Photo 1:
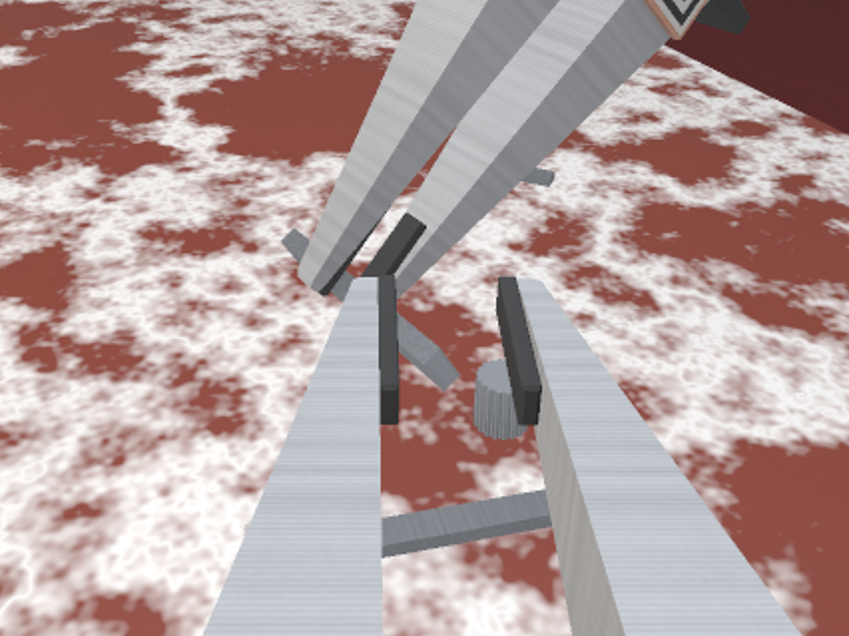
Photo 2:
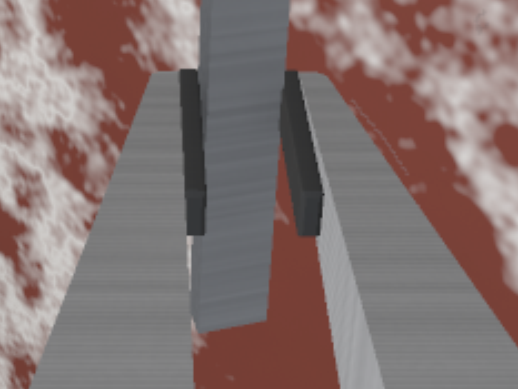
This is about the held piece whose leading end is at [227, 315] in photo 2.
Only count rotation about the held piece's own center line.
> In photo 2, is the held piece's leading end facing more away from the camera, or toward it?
away

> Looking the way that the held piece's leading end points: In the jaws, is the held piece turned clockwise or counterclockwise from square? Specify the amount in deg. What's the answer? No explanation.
counterclockwise, 14 degrees
